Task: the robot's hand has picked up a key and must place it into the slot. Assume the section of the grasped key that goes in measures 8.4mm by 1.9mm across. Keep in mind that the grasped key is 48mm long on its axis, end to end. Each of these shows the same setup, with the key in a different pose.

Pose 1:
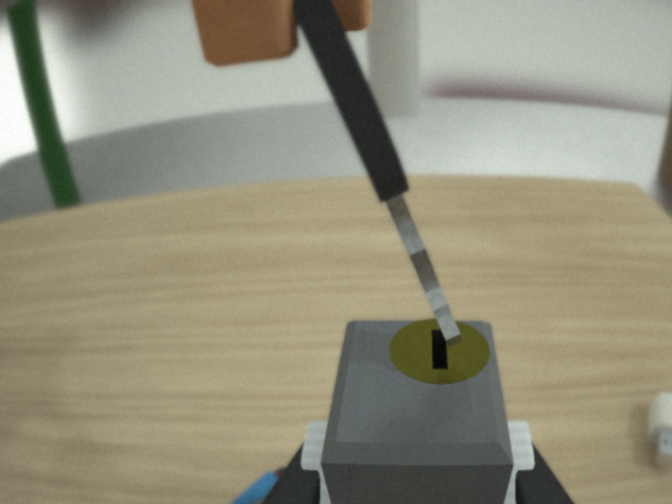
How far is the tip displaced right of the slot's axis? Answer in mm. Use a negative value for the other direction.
2
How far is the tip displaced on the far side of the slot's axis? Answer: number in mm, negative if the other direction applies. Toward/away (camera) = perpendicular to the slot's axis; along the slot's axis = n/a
-3
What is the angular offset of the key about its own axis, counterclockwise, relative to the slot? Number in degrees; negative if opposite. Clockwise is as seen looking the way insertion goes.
13
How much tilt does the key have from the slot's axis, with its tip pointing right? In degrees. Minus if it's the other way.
20
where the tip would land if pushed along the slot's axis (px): (451, 364)
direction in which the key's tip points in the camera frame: [0.35, 0.72, 0.60]
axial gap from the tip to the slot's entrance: 5 mm

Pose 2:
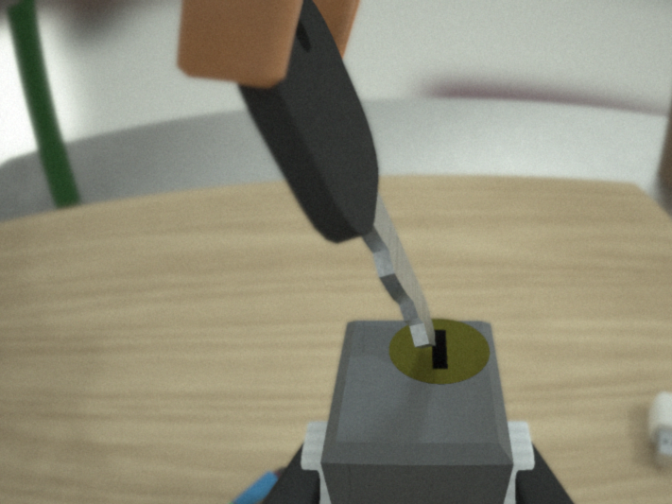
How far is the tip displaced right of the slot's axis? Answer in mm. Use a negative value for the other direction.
-2
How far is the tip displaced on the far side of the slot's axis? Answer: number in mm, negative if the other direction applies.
-1
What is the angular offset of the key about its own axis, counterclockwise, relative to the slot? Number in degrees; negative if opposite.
0
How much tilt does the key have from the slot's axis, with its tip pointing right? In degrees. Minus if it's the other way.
18
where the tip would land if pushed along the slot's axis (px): (428, 351)
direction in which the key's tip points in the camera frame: [0.31, 0.65, 0.70]
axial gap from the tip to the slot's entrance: 2 mm

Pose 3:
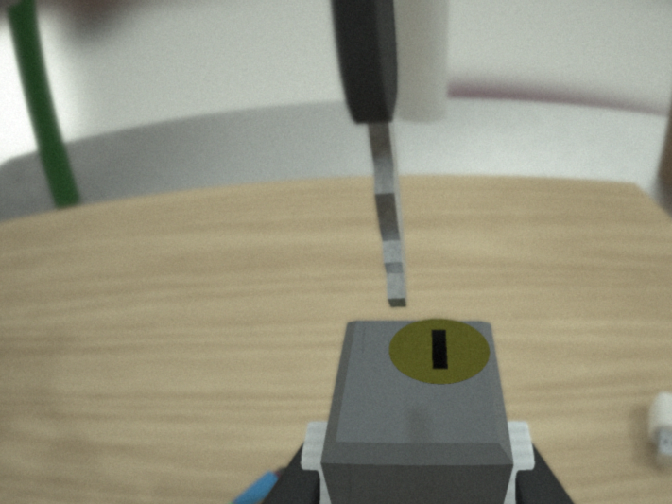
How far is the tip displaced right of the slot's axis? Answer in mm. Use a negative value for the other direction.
-5
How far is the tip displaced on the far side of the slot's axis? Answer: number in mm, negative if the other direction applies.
-5
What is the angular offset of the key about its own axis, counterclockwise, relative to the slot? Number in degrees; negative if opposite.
0
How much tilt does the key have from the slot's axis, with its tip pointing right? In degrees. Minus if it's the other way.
3
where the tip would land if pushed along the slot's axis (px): (401, 373)
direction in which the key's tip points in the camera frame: [0.06, 0.74, 0.67]
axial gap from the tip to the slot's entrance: 12 mm

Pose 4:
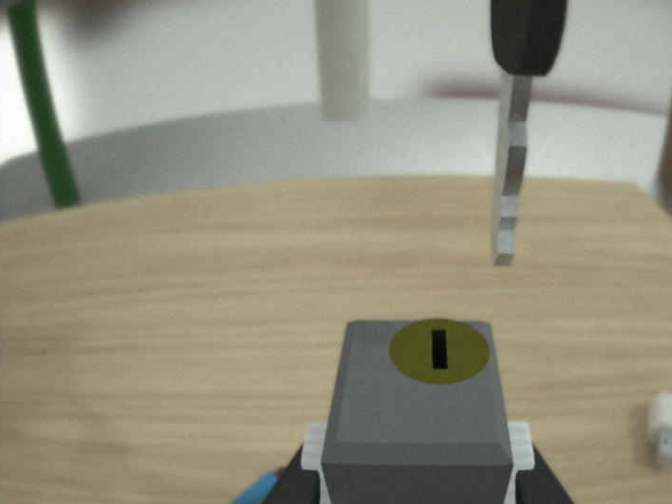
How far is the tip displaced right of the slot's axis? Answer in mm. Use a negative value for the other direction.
7
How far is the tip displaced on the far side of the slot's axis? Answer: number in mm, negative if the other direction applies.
-1
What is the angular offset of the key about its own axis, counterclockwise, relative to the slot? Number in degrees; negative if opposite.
0
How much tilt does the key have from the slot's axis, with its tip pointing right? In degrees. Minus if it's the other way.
0
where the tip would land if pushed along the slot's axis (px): (489, 355)
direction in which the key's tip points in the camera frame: [0.00, 0.77, 0.63]
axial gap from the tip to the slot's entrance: 15 mm
